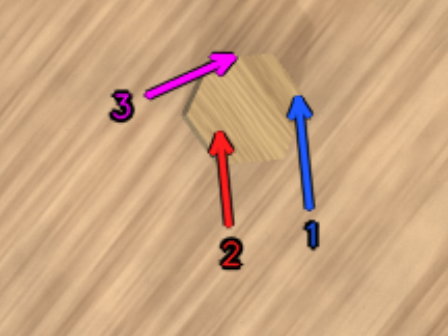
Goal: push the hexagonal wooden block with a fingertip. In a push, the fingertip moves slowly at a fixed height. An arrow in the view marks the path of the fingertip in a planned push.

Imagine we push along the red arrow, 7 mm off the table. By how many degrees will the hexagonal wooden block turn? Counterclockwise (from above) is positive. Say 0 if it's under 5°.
-36

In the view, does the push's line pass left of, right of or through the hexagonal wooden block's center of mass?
Left of it

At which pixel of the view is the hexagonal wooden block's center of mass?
(242, 109)

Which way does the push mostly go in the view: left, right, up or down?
up

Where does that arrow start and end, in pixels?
From (228, 224) to (219, 135)
